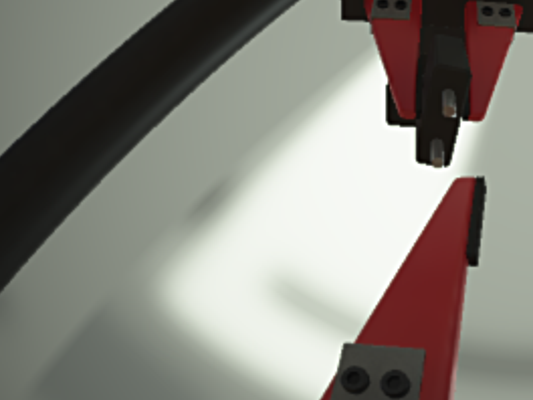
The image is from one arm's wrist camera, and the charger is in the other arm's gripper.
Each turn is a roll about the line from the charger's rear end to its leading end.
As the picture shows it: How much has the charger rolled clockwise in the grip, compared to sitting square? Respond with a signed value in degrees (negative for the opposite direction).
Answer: 8
